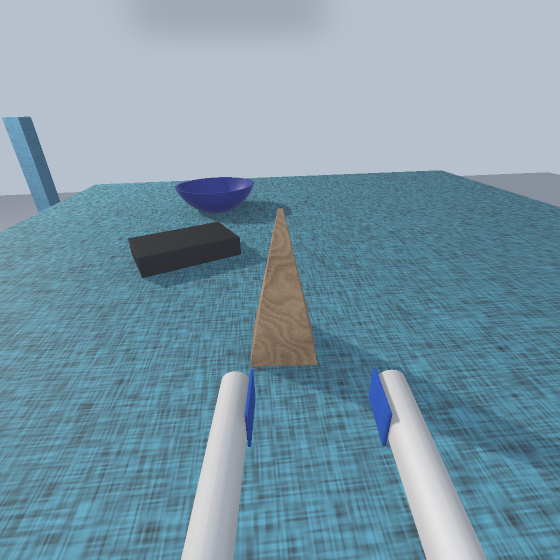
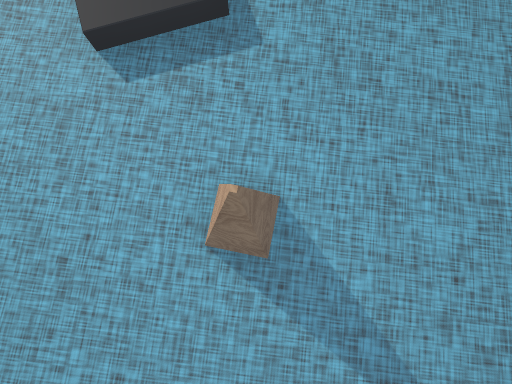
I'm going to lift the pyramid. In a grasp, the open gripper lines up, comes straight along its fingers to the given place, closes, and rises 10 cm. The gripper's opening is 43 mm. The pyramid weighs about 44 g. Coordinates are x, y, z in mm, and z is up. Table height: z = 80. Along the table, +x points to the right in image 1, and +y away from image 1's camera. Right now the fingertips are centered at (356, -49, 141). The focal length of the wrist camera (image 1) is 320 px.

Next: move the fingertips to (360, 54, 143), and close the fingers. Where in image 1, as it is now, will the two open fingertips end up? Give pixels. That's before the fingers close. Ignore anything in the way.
(271, 262) and (337, 261)

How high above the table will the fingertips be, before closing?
63 mm

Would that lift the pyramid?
No

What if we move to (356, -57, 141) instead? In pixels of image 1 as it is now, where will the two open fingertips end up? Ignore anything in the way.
(252, 402) and (376, 401)

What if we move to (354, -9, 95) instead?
(261, 389) and (339, 389)

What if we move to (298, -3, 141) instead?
(146, 316) and (232, 315)

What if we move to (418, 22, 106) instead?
(367, 337) and (437, 336)

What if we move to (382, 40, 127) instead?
(307, 293) and (375, 292)

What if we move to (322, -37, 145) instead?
(171, 357) and (278, 355)

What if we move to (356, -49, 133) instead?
(255, 399) and (368, 398)
